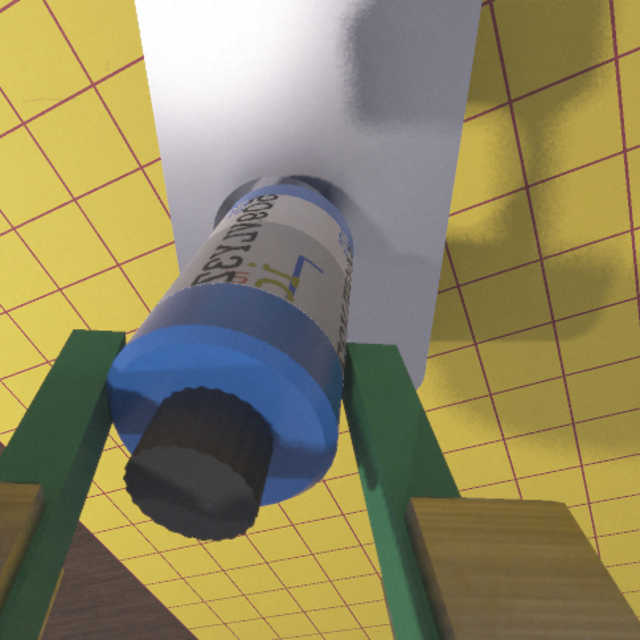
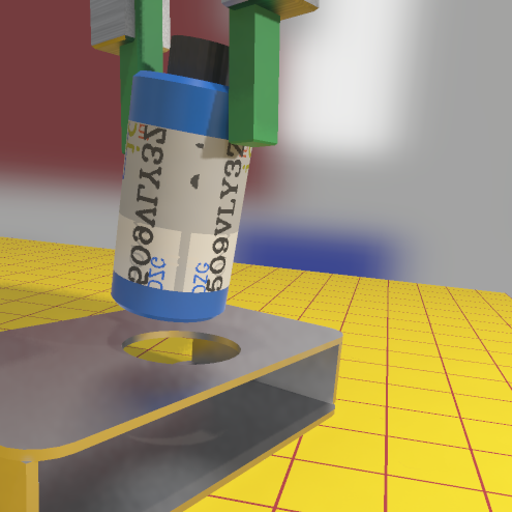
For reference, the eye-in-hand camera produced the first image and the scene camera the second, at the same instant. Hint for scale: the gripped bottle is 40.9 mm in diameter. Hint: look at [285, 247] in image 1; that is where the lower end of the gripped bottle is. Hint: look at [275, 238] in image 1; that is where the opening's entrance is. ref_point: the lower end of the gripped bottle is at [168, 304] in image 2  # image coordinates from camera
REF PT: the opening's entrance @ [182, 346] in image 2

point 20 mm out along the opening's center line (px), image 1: [272, 266]
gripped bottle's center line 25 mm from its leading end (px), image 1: [270, 287]
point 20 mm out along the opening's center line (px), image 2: [185, 293]
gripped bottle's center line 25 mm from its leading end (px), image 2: [177, 236]
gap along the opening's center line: 16 mm
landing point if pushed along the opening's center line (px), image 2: [166, 345]
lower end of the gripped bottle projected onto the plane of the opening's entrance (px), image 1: [287, 227]
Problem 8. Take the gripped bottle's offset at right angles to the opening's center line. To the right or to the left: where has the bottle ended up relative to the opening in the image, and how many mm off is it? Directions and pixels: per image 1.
To the right, 4 mm
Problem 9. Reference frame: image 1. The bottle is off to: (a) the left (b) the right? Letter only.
b
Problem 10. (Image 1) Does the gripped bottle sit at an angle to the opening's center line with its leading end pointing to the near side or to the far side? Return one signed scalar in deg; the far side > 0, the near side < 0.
0
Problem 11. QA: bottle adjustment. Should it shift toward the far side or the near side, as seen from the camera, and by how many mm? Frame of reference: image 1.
Far side, 4 mm
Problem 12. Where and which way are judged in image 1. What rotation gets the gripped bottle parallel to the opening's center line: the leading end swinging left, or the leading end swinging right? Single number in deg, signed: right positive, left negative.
-8
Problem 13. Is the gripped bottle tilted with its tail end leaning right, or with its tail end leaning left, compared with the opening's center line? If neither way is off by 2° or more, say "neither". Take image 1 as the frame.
left
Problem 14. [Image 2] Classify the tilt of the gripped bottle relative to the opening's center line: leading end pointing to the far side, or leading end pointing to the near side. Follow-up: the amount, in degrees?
far side, 6°
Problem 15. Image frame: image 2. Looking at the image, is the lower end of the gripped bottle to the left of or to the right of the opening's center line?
left
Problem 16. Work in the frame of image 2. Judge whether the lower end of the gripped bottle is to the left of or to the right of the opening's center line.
left
